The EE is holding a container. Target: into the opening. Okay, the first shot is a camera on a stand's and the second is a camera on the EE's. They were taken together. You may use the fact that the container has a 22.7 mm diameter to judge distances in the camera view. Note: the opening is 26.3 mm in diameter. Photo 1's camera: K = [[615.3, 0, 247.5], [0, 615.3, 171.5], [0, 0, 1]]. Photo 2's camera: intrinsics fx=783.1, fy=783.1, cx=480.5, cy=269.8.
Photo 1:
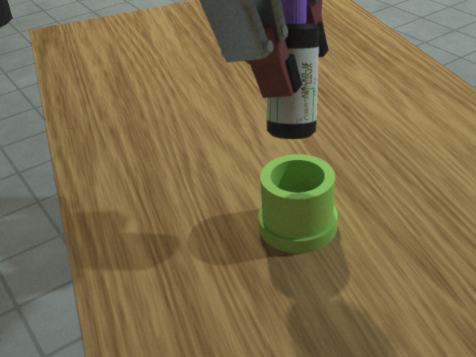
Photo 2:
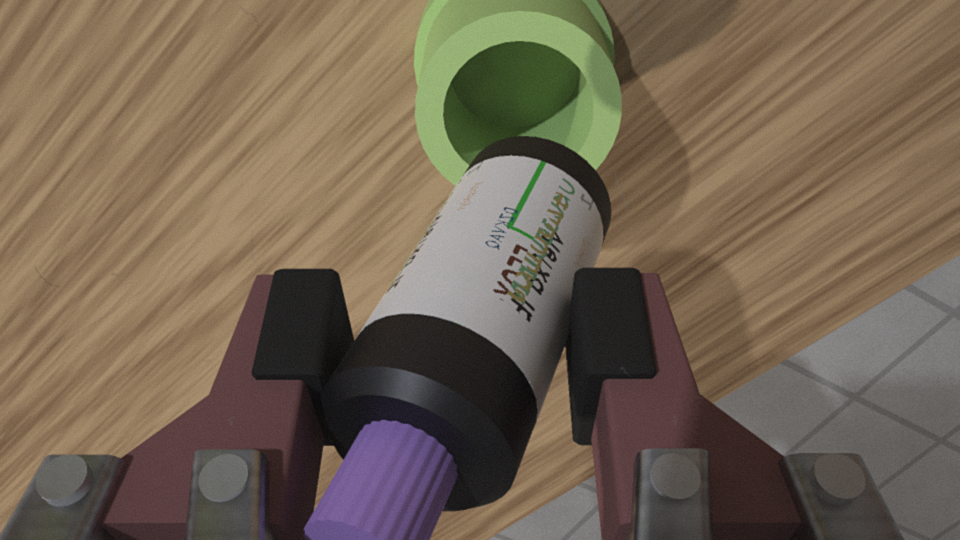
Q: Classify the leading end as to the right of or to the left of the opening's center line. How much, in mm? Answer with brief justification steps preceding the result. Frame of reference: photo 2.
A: Leading end at (539, 195), opening at (518, 115)
Gap along the axis ≈ 24.8 mm
Pushed straight in, it lands at (531, 126)
Its miss has a component of 12.5 px right
Scale that way ≈ 5.7 px/mm
Offset = 12.5 / 5.7 = 2.2 mm
=> right, 2.2 mm
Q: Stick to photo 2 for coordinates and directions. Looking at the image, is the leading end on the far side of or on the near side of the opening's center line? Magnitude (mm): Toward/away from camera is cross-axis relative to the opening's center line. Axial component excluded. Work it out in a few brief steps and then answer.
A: Photo 2: leading end at (539, 195), opening at (518, 115)
Photo 1: leading end at (291, 134), opening at (297, 175)
Let g be the gap along the axis, d the offset away from photo 2's camera, and s the offset to the right in photo 2
s ≈ 2.2 mm
In photo 2 it looks 12.2 mm out along the axis: 0.41 g + 0.91 d - 0.02 s = 12.2
In photo 1 it looks 18.9 mm out along the axis: 0.8 g + 0.15 d - 0.58 s = 18.9
Solving: g = 24.8 mm, d = 2.3 mm
=> far side, 2.3 mm
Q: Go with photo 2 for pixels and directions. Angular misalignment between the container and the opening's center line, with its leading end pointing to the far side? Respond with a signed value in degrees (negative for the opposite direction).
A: -4
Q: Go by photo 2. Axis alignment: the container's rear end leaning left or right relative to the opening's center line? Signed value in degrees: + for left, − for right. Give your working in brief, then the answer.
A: Leading end at (539, 195)
50 mm back along its center line: (406, 458)
If it were straight, that would be at (568, 447)
The difference has a component of 165.9 px left
At about 9.78 px/mm, that's 165.9 / 9.78 = 17.0 mm
Its rear end leans asin(17.0 / 50) = 20° that way, so its leading end points right
=> 20
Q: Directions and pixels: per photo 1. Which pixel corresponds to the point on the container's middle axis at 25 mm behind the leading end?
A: (292, 79)
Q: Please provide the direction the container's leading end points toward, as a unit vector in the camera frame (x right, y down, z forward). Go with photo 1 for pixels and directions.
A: [0.00, 0.96, 0.29]
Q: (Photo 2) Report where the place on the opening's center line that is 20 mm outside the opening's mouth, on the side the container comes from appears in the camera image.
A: (522, 168)
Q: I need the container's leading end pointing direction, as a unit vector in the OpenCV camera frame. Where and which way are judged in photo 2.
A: [0.33, -0.62, 0.71]
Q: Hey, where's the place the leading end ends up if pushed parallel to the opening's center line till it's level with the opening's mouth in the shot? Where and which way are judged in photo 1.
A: (291, 177)
